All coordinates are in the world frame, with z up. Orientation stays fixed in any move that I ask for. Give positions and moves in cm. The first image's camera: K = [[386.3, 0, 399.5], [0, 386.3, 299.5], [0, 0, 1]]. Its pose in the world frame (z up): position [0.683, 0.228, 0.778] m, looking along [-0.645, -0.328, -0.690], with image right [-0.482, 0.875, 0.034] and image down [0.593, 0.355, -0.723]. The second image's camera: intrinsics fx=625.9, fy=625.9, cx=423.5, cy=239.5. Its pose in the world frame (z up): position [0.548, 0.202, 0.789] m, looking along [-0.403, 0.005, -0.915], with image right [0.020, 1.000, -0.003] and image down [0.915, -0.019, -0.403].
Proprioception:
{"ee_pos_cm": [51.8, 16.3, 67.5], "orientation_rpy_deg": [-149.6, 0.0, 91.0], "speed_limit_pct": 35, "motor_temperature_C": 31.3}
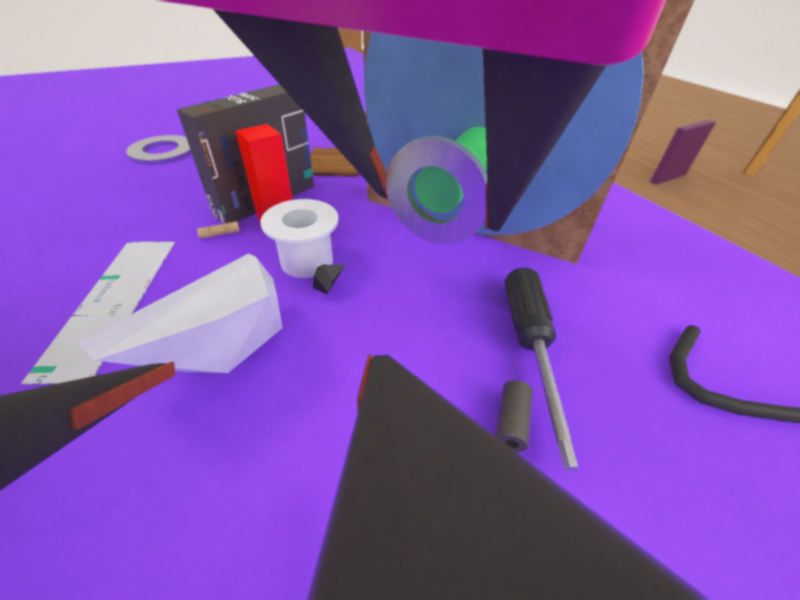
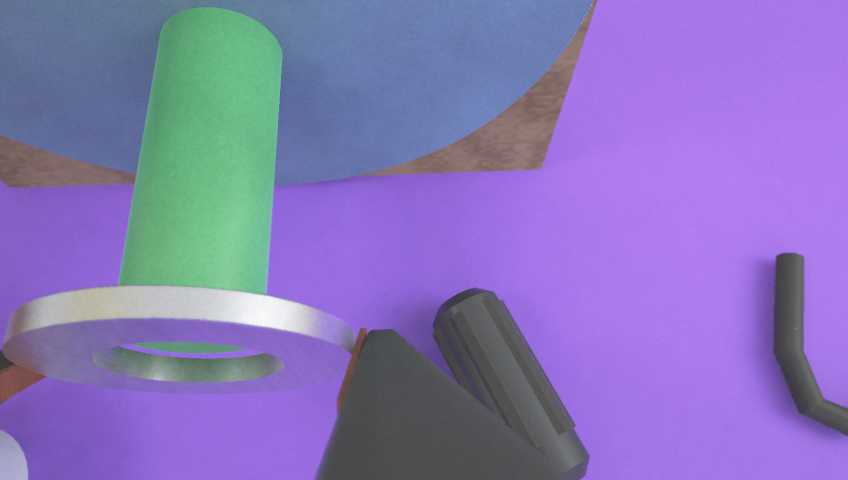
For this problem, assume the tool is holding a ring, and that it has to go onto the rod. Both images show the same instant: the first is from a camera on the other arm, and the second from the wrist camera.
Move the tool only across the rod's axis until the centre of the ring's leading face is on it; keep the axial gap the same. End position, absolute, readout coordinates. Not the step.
[51.8, 16.2, 67.6]
